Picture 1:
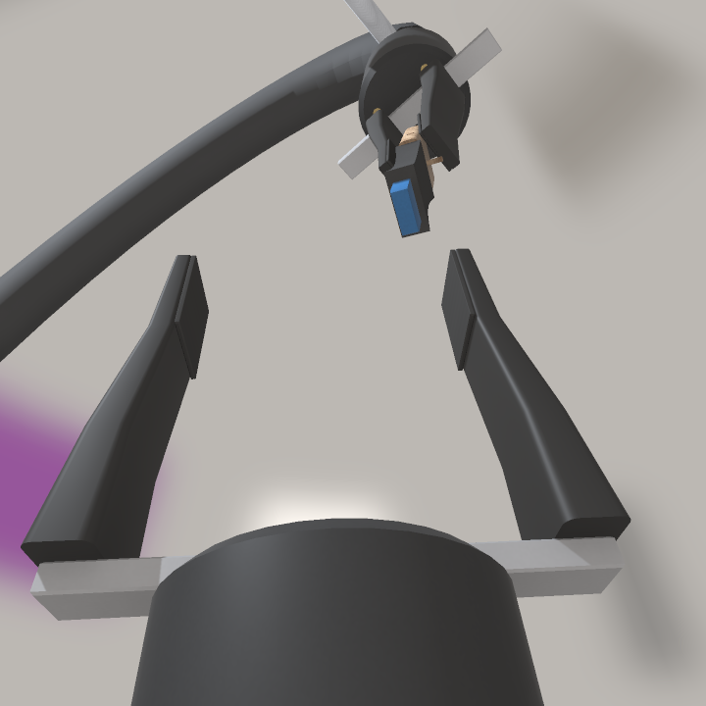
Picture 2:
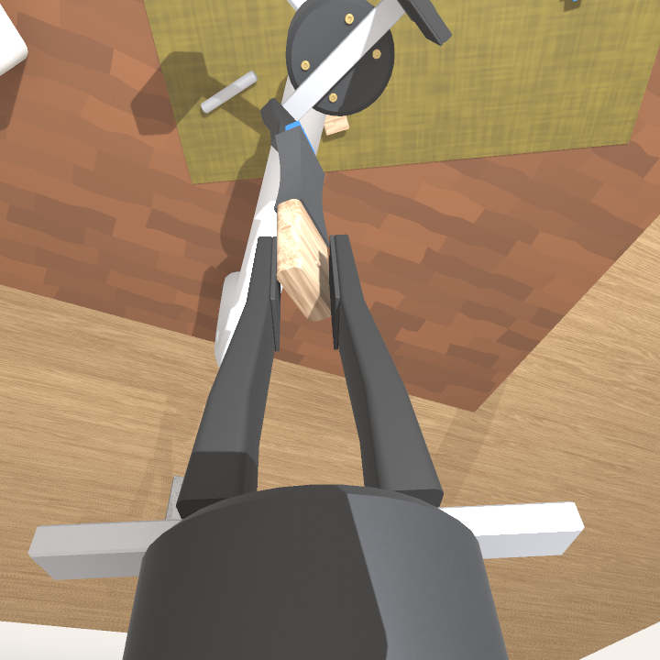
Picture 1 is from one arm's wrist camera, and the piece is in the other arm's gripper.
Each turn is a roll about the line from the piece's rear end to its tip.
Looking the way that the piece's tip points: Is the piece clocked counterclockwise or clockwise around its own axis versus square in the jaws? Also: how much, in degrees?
counterclockwise, 24°
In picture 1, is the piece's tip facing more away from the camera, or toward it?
toward
